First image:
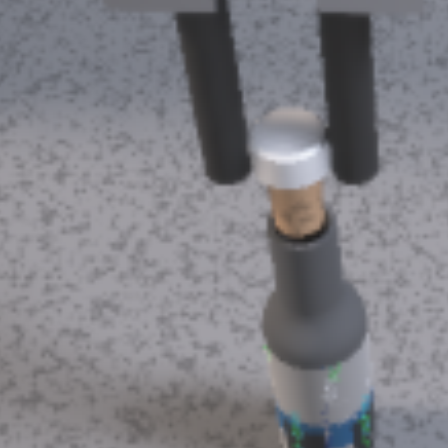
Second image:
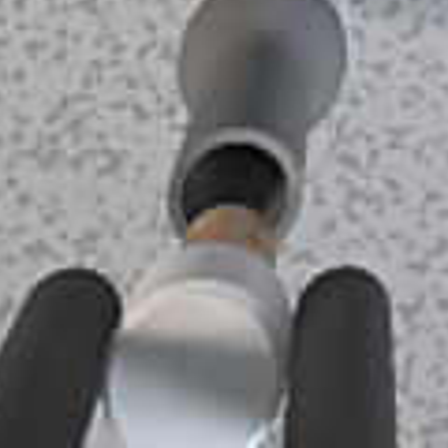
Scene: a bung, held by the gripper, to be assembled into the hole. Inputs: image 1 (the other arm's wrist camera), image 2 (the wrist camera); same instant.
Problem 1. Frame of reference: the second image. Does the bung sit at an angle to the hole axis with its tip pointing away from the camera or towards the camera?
Away
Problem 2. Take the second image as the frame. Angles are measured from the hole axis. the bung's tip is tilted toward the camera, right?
no
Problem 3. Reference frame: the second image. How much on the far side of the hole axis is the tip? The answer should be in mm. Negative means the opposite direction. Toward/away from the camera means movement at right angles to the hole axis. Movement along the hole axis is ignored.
3.8
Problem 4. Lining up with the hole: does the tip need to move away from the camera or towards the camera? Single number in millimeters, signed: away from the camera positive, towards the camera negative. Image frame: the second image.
-3.8
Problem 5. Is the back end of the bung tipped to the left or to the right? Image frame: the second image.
left
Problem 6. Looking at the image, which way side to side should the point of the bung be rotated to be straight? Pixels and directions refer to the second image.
Left
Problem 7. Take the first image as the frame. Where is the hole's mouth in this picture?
(301, 221)
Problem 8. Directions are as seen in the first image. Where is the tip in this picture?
(299, 218)
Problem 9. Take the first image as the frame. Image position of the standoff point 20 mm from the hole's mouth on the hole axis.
(294, 166)
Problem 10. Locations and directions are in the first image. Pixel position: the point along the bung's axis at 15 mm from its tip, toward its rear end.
(293, 171)
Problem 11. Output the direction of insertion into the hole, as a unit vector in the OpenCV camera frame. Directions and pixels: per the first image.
[-0.06, 0.61, 0.79]
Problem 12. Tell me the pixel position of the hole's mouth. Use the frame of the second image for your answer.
(235, 195)
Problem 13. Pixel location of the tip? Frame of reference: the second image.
(228, 254)
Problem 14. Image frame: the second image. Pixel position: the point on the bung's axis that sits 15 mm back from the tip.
(210, 319)
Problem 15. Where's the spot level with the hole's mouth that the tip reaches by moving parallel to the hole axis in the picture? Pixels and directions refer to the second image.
(234, 226)
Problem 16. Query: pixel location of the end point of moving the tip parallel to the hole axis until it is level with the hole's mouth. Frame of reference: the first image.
(301, 234)
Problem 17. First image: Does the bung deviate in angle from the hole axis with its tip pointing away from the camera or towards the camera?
Towards
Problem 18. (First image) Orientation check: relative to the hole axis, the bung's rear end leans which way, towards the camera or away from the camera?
Away
